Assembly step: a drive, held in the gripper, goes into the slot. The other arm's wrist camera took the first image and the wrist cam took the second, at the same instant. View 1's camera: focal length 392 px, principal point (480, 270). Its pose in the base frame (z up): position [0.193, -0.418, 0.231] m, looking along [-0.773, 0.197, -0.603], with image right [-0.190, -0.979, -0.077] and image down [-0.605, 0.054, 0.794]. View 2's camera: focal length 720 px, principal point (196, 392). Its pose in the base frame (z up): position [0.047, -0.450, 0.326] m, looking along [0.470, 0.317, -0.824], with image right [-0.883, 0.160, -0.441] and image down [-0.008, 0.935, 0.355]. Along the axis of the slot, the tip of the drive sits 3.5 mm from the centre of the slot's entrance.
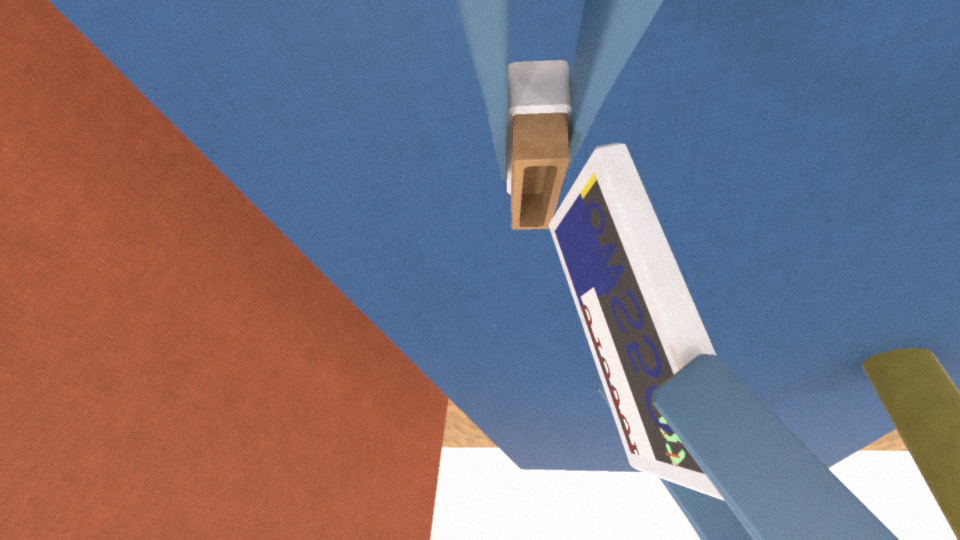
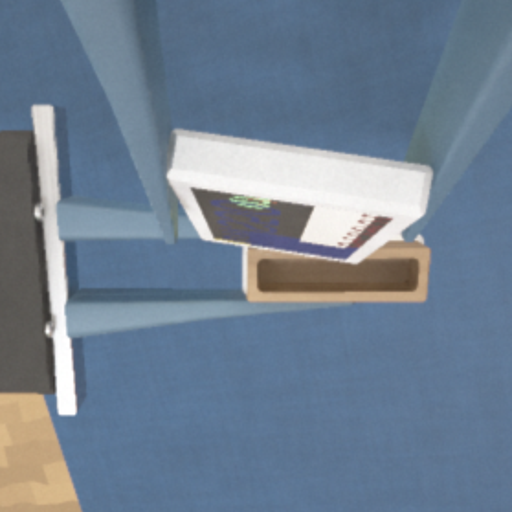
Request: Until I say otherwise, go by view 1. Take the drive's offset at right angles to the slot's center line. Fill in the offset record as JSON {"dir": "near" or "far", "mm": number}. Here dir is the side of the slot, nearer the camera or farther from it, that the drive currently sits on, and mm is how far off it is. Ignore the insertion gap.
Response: {"dir": "near", "mm": 13.6}
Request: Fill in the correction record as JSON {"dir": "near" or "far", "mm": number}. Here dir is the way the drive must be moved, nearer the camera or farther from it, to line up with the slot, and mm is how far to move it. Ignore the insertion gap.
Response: {"dir": "far", "mm": 13.6}
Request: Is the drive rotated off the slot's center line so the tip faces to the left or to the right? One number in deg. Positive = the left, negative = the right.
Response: 15
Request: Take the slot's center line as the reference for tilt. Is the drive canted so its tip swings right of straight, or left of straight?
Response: Left
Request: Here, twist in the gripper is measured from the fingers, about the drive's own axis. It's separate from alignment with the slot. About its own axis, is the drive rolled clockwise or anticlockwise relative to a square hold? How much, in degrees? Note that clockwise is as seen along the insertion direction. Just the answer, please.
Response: 10° clockwise
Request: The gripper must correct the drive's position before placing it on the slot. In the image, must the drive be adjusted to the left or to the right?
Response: To the left
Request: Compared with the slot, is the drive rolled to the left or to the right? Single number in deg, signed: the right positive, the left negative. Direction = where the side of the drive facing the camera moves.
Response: 9
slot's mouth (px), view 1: (535, 201)
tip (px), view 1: (578, 187)
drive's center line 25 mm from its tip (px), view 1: (609, 269)
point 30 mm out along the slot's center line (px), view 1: (539, 292)
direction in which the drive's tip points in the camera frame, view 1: [-0.26, -0.93, 0.28]
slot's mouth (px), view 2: (337, 275)
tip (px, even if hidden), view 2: (281, 236)
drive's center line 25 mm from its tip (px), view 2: (285, 221)
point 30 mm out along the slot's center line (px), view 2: (350, 298)
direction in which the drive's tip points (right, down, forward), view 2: [0.09, -0.08, 0.99]
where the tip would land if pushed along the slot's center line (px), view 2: (281, 235)
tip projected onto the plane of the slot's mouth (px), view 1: (578, 176)
